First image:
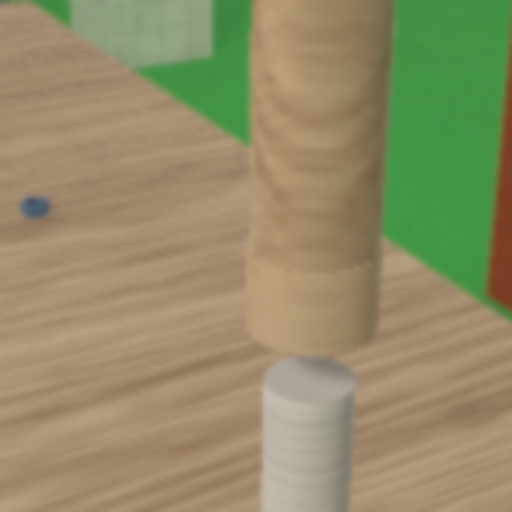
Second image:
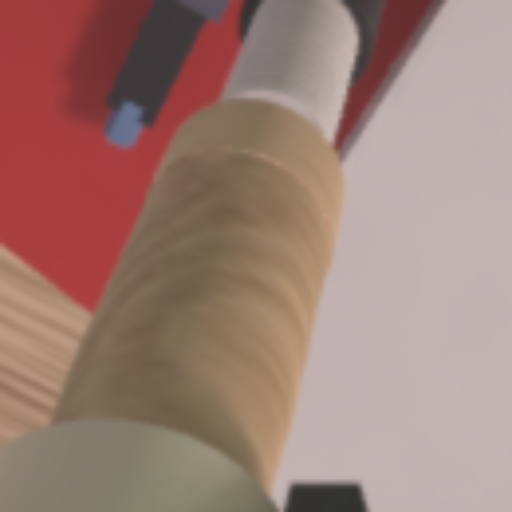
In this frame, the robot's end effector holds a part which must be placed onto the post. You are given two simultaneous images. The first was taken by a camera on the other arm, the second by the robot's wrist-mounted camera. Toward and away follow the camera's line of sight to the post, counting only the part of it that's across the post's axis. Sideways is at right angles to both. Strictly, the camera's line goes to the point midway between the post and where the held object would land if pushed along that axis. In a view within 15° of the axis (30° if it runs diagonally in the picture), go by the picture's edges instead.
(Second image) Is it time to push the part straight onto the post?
Yes. It's lined up and straight, so slide it straight on.
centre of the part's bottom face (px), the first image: (312, 325)
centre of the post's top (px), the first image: (310, 379)
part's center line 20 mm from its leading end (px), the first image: (316, 196)
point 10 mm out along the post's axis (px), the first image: (312, 318)
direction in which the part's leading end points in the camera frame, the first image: [-0.05, 0.88, 0.47]
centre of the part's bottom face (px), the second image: (256, 181)
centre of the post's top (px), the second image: (268, 147)
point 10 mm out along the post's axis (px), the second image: (255, 185)
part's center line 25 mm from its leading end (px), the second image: (217, 296)
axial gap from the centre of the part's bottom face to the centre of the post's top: 9 mm
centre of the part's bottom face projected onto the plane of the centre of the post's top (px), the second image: (268, 147)
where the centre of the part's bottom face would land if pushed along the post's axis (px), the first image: (310, 379)
